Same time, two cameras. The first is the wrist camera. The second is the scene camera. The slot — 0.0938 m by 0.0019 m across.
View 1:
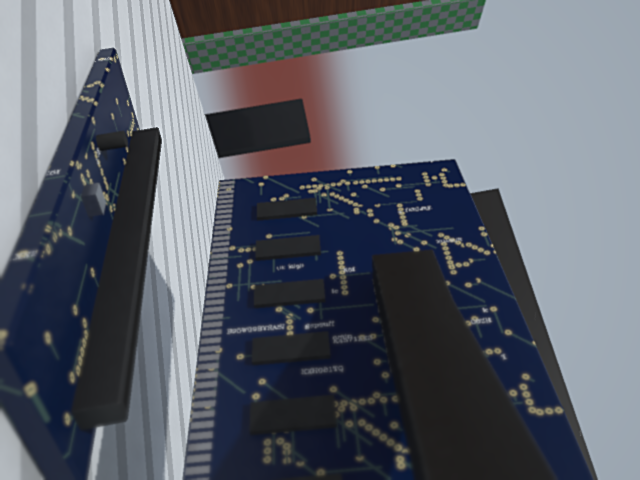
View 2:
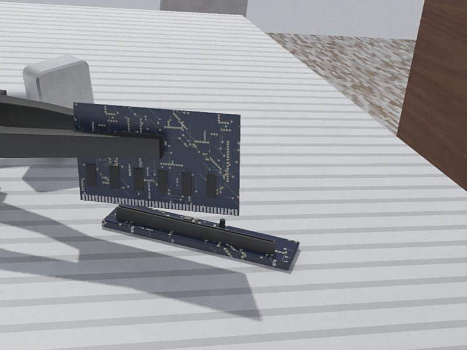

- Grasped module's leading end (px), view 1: x=202, y=318
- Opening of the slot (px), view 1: x=147, y=231
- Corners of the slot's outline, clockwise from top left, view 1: x=159, y=135, x=160, y=142, x=128, y=399, x=124, y=391
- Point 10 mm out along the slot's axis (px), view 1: x=195, y=223
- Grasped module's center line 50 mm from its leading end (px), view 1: x=463, y=294
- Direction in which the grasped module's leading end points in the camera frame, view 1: [-1.00, 0.09, 0.00]
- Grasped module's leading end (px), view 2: x=158, y=207
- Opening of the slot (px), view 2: x=194, y=223
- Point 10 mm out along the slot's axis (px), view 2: x=196, y=208
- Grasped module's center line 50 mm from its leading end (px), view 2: x=155, y=124
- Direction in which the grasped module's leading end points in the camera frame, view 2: [-0.01, 0.92, 0.40]
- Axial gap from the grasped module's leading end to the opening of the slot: 10 mm
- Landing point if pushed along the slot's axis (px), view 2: x=157, y=222
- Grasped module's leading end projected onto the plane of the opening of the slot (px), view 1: x=153, y=327
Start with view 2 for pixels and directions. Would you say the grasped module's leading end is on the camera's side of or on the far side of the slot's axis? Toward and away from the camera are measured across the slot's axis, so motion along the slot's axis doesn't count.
Camera's side
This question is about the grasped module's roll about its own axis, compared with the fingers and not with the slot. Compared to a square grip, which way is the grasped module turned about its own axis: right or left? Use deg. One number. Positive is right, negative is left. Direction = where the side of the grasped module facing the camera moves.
3.7
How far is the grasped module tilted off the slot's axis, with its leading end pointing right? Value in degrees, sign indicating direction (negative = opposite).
6.0
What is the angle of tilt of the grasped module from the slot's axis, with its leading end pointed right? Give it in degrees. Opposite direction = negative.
6.0
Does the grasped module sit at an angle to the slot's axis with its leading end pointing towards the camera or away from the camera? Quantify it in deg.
Away, 0.3°
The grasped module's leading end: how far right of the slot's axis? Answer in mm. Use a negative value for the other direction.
-22
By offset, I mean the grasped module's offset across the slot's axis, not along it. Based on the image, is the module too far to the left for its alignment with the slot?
Yes
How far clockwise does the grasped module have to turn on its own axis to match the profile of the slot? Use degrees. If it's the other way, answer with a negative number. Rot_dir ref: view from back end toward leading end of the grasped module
3.7
